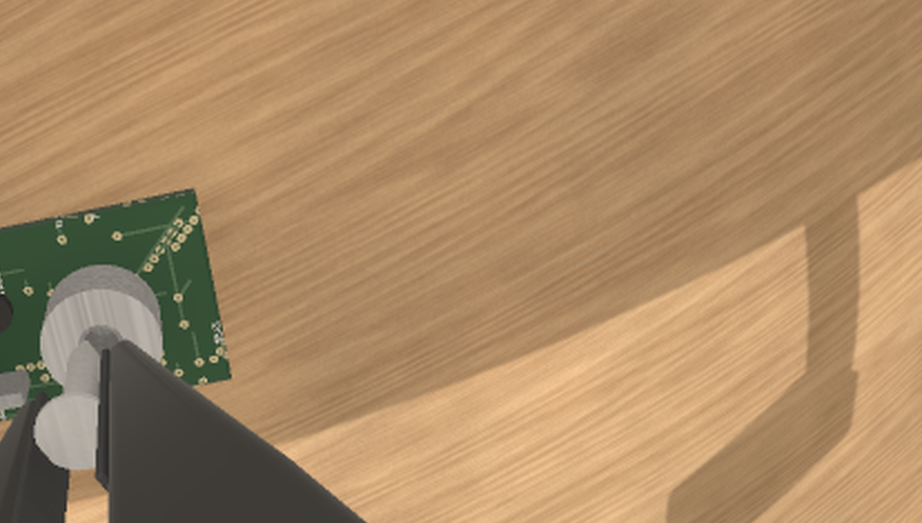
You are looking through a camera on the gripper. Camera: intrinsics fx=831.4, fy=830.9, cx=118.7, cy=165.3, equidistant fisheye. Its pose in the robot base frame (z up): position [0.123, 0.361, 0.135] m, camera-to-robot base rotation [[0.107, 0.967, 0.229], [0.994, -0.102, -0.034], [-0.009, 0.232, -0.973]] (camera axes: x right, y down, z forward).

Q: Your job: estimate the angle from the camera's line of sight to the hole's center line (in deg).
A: 26
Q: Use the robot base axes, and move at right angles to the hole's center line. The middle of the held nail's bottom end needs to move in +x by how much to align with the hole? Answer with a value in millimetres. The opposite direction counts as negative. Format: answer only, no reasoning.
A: +1.0
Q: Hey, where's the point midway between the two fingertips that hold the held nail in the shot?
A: x=87, y=389
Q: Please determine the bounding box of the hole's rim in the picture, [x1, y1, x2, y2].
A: [83, 330, 118, 361]
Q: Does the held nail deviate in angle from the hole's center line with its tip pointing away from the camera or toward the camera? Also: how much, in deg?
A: 2° away
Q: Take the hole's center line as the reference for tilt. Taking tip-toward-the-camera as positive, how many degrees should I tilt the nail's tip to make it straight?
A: 2 degrees
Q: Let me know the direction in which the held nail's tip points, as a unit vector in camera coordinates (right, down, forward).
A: [0.00, -0.19, 0.98]
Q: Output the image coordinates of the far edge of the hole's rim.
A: x=99, y=361
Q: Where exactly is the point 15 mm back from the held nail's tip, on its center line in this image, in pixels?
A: x=82, y=384
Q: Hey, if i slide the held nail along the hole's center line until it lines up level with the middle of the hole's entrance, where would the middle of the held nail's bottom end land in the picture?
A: x=86, y=341
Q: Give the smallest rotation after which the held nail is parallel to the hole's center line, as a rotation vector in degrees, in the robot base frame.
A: [1, 2, 0]
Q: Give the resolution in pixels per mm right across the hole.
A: 6.3
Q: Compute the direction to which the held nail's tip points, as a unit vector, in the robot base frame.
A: [0.04, -0.01, -1.00]
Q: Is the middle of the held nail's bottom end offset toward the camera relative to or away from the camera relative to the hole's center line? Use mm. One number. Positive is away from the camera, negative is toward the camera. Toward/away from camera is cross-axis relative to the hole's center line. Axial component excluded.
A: -0.5
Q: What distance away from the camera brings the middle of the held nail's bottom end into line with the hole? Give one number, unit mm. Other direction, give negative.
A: +0.5
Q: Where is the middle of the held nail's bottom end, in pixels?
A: x=86, y=342
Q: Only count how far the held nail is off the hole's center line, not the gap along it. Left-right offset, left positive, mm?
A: 2.5 mm
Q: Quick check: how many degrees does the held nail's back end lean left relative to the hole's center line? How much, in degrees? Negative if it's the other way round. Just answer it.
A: 0
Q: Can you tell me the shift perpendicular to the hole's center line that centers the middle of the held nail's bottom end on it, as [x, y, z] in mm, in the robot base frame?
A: [1.0, 2.3, 0.0]
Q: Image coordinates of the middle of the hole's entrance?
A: x=101, y=345
